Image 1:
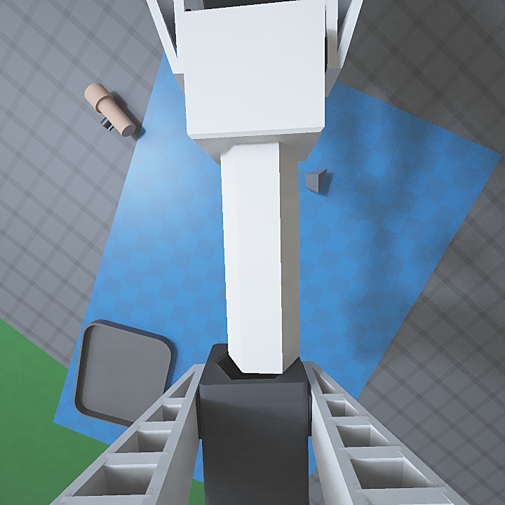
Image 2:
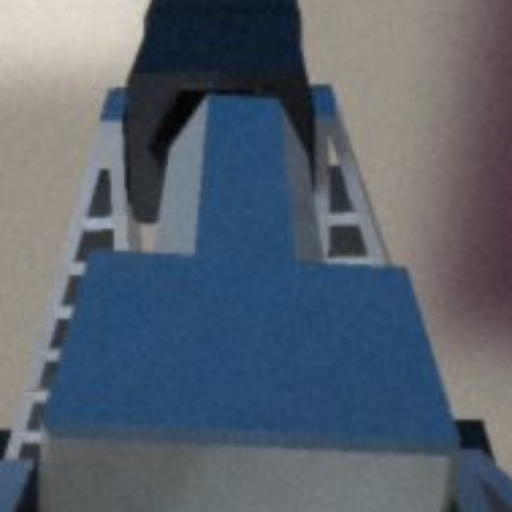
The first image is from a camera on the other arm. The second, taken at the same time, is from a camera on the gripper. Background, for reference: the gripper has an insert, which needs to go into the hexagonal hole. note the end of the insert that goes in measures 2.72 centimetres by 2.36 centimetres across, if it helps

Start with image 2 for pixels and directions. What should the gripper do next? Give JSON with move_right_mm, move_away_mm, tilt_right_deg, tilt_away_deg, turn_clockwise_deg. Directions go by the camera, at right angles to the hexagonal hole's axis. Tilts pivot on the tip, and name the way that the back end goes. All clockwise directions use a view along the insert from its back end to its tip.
{"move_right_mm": -4.0, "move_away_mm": 0.1, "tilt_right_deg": 0, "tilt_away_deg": -2, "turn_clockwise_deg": -5}
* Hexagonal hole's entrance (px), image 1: x=253, y=359
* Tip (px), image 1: x=263, y=356
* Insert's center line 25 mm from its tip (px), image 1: x=262, y=292
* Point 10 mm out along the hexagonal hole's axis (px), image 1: x=252, y=334
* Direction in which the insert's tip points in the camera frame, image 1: [0.03, 0.99, 0.11]
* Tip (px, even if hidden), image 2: x=239, y=151
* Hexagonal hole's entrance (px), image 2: x=218, y=149
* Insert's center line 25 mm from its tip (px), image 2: x=239, y=208
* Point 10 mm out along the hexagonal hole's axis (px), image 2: x=217, y=167
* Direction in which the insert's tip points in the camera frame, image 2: [-0.03, -0.30, 0.95]
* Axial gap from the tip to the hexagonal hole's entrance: 1.2 mm
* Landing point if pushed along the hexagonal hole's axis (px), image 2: x=239, y=149
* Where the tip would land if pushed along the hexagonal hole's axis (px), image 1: x=263, y=359

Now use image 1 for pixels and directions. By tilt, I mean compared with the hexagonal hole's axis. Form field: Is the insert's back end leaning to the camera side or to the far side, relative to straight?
The back end leans 2° to the camera side.
